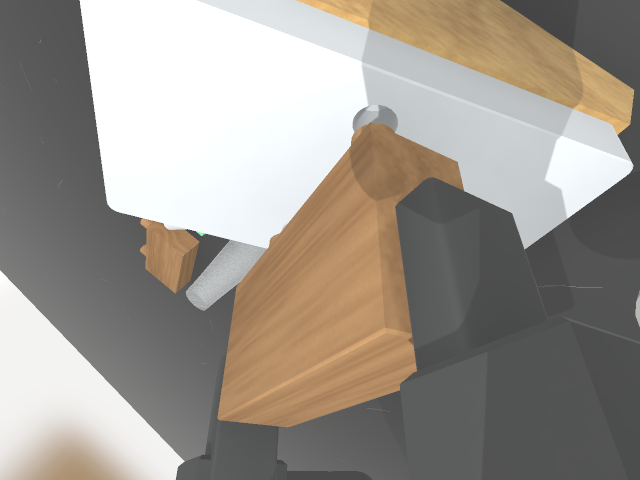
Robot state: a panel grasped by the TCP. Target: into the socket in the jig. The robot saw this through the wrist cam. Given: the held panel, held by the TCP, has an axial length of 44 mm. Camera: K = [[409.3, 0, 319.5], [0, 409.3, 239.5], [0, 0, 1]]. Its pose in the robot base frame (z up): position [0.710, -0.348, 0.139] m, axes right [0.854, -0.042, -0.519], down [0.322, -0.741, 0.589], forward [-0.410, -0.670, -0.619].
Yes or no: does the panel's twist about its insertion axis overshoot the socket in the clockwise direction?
Yes

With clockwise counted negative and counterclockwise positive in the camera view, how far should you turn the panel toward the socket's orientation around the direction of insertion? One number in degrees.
+9°

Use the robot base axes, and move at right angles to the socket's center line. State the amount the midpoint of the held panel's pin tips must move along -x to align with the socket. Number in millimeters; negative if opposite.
-2.7

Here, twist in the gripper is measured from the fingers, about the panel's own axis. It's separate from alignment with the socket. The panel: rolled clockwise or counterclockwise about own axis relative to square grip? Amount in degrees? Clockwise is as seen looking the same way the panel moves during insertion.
Counterclockwise, 2 deg

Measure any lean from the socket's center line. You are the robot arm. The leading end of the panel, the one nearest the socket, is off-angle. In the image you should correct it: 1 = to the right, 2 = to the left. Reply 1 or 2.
1

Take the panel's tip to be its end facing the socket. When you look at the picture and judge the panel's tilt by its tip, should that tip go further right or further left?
The tip should go further right.

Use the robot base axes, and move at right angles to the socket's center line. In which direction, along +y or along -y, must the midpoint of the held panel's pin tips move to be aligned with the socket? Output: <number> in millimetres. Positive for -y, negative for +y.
4.5

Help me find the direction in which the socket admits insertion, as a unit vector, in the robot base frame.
[-0.44, 0.21, -0.87]

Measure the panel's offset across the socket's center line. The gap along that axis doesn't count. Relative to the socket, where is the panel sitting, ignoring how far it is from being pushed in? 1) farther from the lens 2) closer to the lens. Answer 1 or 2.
2

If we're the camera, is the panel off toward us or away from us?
toward us

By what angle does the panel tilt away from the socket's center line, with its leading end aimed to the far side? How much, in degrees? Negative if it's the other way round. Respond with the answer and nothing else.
-2

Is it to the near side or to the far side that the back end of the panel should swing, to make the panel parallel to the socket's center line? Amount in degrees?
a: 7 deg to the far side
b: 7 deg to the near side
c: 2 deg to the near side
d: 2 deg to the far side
c

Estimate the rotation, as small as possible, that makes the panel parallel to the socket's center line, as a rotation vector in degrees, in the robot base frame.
[-3, -3, 1]

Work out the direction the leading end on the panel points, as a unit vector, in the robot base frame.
[-0.48, 0.25, -0.84]

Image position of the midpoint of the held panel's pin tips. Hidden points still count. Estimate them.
[322, 197]

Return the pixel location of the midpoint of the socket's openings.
[339, 186]

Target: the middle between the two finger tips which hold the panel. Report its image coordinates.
[320, 304]

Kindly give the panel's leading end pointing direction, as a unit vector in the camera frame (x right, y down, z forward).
[0.02, -0.84, 0.55]

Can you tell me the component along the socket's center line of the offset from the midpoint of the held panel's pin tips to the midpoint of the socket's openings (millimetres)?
8.0 mm

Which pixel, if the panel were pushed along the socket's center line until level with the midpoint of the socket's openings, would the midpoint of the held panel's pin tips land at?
[324, 173]

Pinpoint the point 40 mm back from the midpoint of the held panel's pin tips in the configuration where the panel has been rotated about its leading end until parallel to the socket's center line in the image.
[307, 368]

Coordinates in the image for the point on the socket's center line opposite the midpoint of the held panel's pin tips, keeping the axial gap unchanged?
[338, 211]
